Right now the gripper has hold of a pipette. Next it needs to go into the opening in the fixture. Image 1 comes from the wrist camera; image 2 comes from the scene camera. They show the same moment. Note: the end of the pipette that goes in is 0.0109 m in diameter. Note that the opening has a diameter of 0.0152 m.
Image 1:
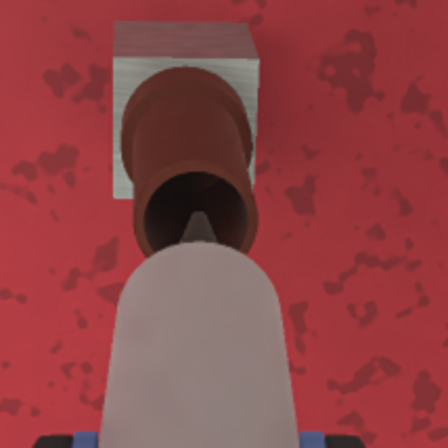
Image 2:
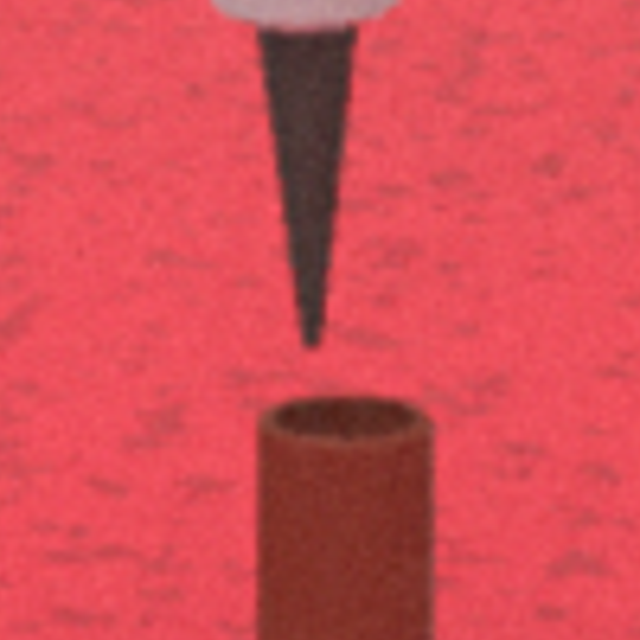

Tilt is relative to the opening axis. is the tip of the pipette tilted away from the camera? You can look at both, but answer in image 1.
yes
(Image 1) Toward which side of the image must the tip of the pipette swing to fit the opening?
Left
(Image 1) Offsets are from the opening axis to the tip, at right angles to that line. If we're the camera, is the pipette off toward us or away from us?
toward us
